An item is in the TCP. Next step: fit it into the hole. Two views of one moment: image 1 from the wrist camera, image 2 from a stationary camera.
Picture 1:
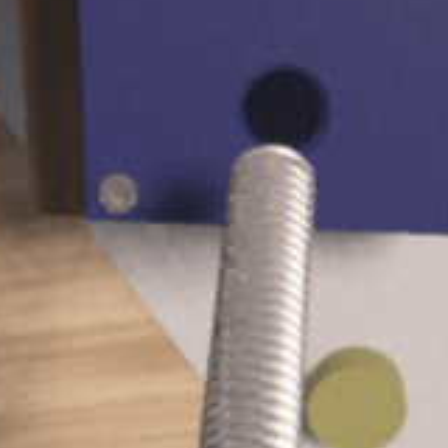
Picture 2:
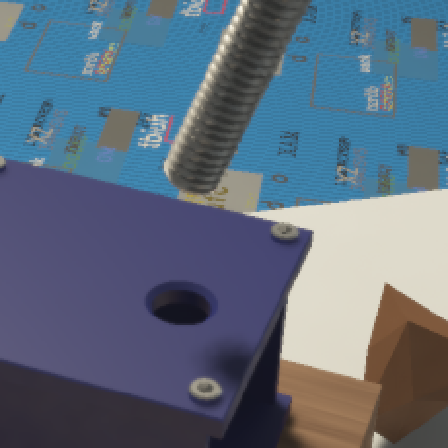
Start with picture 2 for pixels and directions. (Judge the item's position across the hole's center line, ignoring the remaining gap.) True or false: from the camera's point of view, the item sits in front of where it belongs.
True
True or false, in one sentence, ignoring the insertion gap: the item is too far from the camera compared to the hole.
False, it is not too far from the camera.
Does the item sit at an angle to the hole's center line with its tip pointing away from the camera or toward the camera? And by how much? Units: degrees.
Away, 7°
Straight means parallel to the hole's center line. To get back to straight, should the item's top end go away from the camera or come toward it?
Away
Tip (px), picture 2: [189, 176]
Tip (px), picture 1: [272, 179]
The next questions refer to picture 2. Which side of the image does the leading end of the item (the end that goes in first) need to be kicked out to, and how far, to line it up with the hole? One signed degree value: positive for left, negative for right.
-17°
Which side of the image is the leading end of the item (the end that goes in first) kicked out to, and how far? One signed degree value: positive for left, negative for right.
17°
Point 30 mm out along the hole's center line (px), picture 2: [191, 181]
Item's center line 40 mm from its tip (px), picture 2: [265, 21]
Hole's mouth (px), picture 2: [181, 303]
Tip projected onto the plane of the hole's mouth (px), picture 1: [272, 113]
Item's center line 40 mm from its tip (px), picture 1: [254, 388]
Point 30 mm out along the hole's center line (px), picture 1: [284, 175]
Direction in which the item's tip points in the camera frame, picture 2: [-0.35, 0.76, 0.55]
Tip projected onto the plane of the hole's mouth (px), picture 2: [179, 307]
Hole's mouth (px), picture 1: [282, 113]
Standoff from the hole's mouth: 32.0 mm
